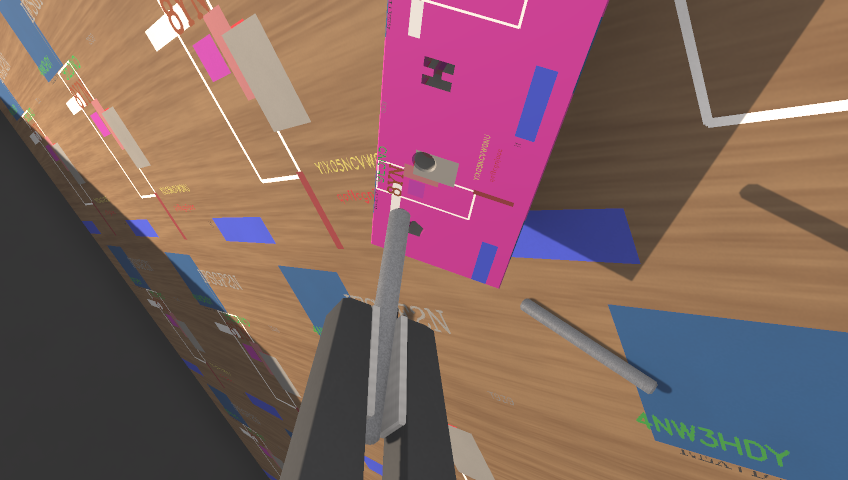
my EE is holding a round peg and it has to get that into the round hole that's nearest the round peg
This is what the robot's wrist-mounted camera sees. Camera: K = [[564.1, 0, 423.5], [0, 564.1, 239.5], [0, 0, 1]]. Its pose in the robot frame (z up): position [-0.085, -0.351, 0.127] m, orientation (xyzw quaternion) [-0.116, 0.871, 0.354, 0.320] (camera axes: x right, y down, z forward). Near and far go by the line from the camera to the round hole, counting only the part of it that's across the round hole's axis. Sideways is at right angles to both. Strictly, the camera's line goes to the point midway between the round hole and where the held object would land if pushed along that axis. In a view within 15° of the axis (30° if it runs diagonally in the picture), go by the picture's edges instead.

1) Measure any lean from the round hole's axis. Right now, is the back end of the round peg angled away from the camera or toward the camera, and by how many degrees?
Away from the camera, 4 degrees

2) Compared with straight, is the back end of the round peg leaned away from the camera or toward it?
Away from the camera

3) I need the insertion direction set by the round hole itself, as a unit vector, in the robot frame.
[0.35, -0.06, -0.94]

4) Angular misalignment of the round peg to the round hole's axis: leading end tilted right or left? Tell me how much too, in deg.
16° left

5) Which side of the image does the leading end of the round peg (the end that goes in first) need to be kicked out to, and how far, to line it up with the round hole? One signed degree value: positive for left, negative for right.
-16°

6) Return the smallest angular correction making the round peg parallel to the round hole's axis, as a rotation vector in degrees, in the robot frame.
[9, 13, 3]

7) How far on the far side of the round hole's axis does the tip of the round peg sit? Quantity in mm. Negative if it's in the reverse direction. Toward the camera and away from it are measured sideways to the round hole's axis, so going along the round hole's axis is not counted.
1

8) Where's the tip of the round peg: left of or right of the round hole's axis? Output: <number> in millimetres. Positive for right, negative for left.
1

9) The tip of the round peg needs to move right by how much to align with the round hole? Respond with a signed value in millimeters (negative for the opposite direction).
-1

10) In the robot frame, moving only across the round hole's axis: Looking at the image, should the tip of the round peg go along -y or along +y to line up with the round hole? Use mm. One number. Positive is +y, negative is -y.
-1
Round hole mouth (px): (424, 162)
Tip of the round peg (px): (400, 212)
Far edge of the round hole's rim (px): (420, 169)
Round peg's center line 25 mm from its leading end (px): (385, 307)
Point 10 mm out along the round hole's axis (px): (410, 187)
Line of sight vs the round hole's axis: 44°

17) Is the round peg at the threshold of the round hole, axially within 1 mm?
No
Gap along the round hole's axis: 18 mm
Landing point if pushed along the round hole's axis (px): (425, 164)
